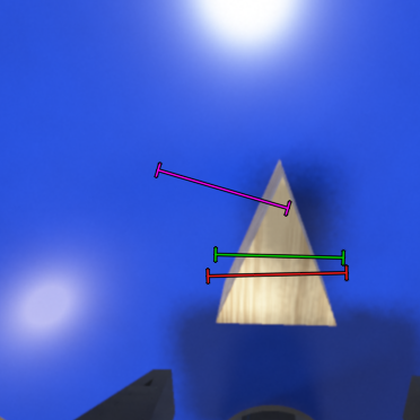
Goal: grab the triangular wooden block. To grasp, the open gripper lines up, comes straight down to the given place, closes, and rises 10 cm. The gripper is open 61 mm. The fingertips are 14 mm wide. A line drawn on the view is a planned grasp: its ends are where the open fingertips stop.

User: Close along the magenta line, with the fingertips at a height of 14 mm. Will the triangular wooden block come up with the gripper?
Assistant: No.
